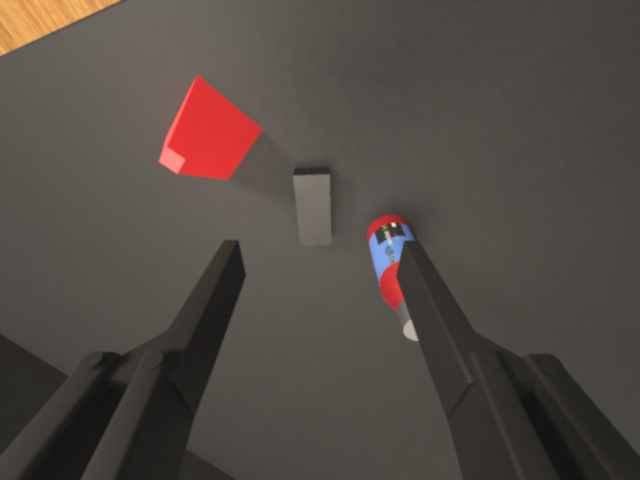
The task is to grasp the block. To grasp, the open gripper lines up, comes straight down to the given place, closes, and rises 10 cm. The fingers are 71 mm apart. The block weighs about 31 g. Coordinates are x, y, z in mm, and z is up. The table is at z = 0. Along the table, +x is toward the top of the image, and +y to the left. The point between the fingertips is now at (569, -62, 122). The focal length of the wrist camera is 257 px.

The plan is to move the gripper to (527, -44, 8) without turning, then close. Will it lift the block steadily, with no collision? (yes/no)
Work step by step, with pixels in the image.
Open fingertips: (262, 216) and (339, 216)
Their height above the table: 8 mm
Way in: clear.
The fingers overlap it by 10 mm from their tips.
Width at the pads: 29 mm
Once gripped, the pads press on it head-on.
Weight: about 31 g
Center of mass: (314, 208), 9 mm horizontally from the middle of where it's gripped
The pads can hold that.
Answer: yes
